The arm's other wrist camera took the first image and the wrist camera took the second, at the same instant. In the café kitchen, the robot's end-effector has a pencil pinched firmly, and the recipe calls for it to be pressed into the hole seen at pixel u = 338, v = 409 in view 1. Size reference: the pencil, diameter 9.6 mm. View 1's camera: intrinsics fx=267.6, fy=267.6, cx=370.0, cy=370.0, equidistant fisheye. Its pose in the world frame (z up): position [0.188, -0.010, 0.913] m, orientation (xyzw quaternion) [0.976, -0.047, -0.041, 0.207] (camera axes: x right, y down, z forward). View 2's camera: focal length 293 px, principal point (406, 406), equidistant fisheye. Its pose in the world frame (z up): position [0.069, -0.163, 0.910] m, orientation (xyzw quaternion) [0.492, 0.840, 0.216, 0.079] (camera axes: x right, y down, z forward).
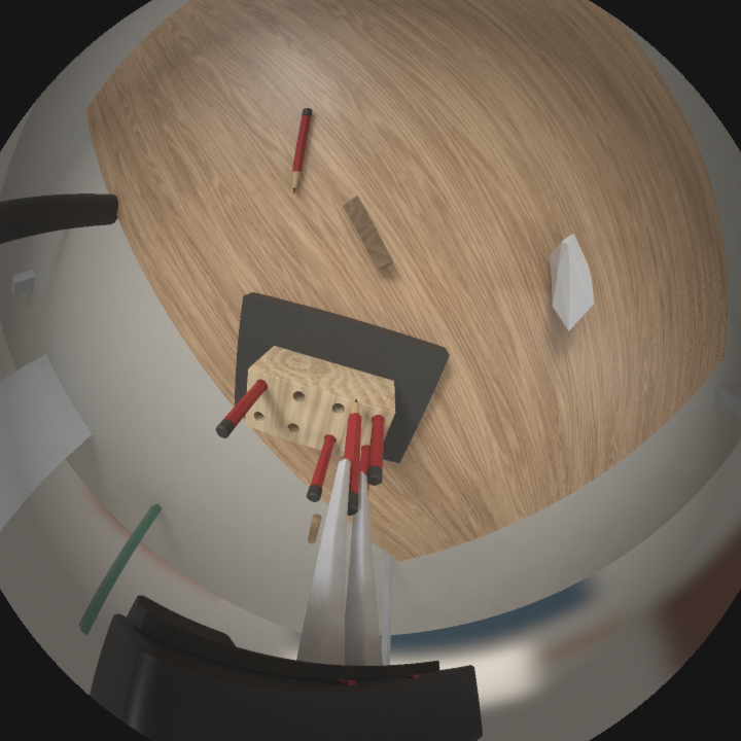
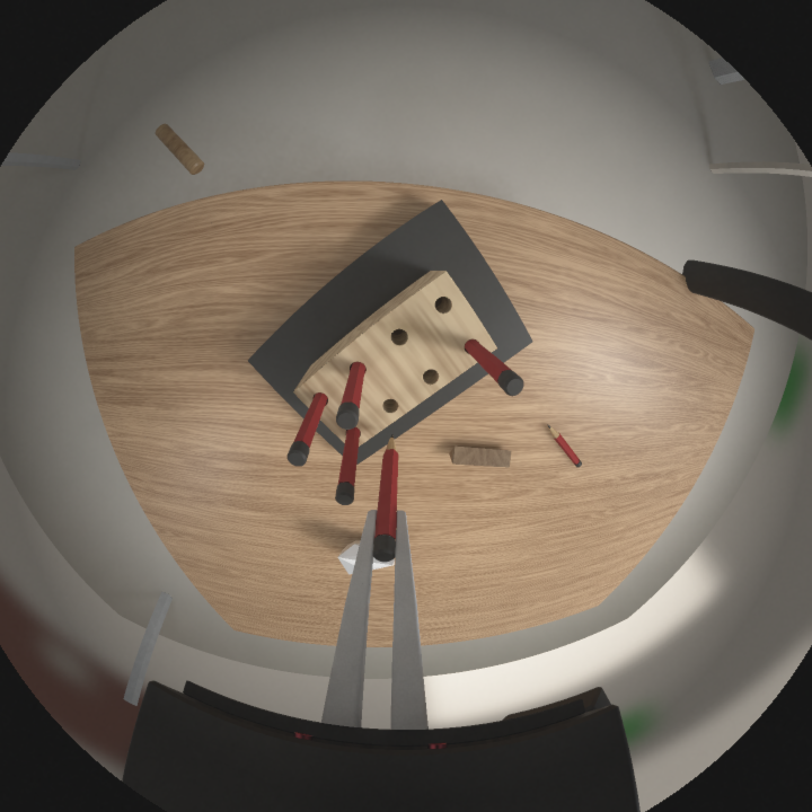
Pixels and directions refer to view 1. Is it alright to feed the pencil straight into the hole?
No. Swing the pencil's back end 4 degrees left and 2 degrees toward the camera, pivoting on its leading end. Move the pencil 0.0114 m left and 0.0154 m away from the camera. Then slide it straight in.
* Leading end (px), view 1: (356, 399)
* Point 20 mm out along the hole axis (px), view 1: (333, 423)
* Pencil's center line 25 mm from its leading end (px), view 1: (354, 420)
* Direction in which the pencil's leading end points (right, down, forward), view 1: [0.00, -0.46, 0.89]
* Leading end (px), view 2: (392, 434)
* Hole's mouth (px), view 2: (390, 406)
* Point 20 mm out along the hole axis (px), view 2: (391, 421)
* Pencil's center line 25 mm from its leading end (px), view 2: (390, 457)
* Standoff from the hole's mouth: 0.0048 m
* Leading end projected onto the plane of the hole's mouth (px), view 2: (391, 431)
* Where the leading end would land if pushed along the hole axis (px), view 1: (357, 396)
